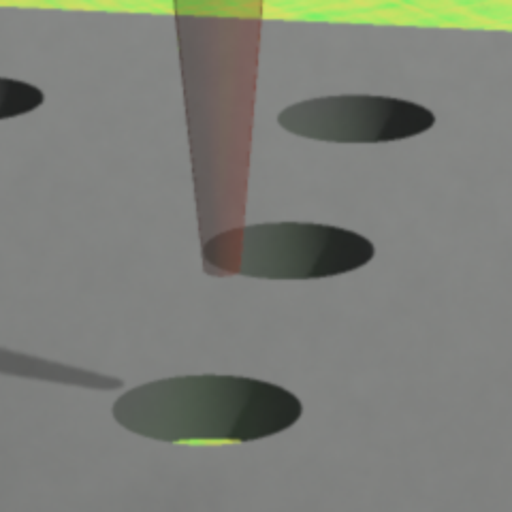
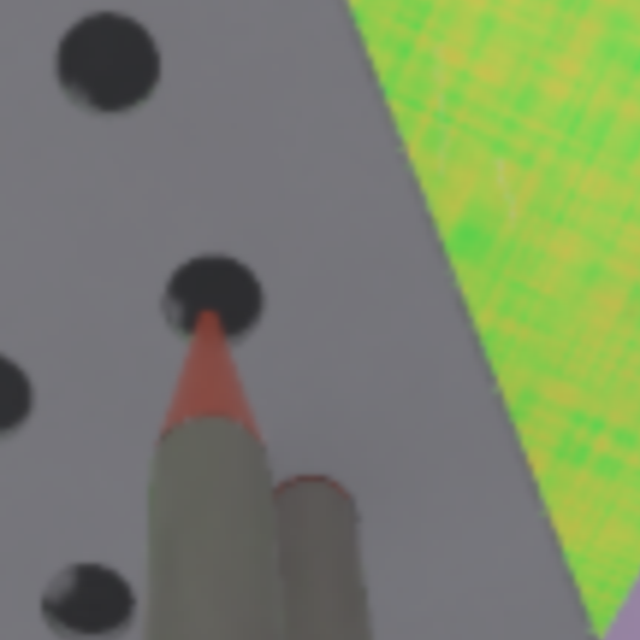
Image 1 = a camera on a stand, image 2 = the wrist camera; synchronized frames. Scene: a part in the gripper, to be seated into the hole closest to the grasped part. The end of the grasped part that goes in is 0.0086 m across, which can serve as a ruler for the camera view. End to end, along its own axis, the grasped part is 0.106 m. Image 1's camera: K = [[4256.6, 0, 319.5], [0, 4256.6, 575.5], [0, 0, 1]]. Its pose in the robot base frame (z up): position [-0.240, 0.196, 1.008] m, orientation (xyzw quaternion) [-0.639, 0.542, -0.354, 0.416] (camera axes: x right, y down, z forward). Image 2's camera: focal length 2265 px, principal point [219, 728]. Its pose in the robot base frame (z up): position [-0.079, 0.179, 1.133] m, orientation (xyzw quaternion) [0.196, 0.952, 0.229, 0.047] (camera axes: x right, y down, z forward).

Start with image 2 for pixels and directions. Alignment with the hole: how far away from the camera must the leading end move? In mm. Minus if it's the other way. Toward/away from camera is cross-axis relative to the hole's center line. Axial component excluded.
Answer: 0.6
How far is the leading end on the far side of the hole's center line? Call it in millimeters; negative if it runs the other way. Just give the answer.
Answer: -0.6
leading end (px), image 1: [221, 270]
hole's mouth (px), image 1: [207, 409]
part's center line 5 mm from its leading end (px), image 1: [220, 168]
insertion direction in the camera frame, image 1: [0.00, 0.91, 0.40]
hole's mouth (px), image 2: [213, 303]
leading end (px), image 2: [208, 319]
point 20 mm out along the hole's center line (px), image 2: [212, 372]
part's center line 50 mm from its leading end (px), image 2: [211, 533]
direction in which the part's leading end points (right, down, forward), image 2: [-0.01, -0.45, 0.89]
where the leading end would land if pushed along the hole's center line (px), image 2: [208, 296]
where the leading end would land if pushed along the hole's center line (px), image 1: [223, 408]
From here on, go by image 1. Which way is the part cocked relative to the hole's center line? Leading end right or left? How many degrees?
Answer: right, 0.3°
